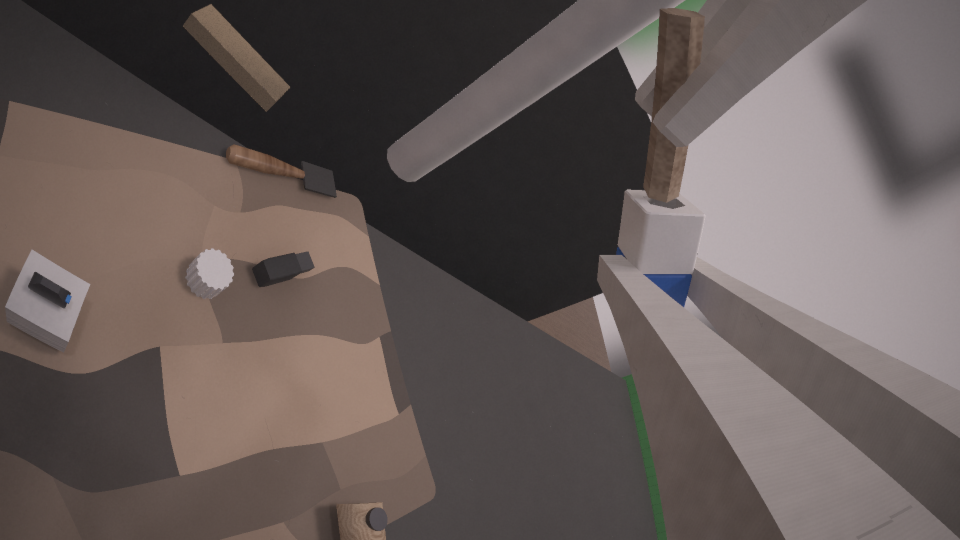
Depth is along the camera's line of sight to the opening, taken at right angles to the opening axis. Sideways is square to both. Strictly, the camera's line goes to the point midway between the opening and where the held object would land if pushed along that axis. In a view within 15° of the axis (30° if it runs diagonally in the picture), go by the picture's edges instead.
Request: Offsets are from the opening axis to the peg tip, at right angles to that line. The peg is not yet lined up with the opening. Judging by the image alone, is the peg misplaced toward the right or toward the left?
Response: Toward the left
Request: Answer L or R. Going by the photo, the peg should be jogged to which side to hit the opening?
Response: R
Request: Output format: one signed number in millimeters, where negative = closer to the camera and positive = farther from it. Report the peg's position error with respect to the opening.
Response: 3.1
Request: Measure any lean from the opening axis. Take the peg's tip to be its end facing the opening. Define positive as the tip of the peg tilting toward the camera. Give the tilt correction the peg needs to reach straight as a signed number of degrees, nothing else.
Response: 18
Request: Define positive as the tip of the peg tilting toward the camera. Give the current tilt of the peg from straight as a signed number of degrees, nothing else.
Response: -18
